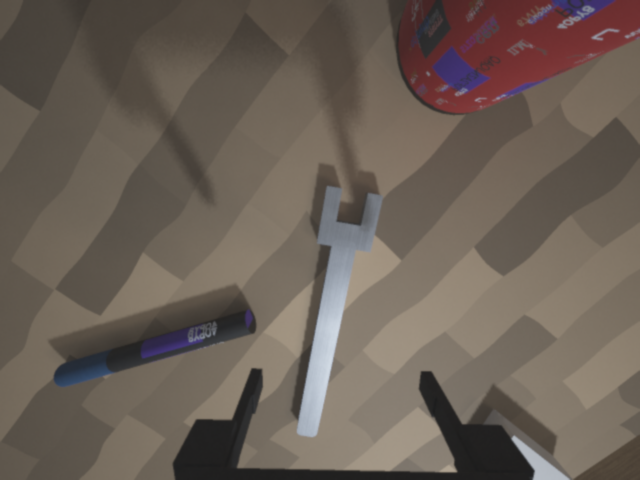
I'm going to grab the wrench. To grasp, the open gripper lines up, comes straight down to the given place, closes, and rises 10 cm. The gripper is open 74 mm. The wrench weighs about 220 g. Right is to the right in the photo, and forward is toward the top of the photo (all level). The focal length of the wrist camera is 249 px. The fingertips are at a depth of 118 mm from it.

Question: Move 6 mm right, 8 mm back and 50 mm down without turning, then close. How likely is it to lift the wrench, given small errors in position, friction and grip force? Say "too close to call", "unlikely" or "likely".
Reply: too close to call

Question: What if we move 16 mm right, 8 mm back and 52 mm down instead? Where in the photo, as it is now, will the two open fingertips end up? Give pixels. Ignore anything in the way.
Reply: (304, 329) and (413, 331)

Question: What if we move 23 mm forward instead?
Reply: (260, 333) and (424, 336)
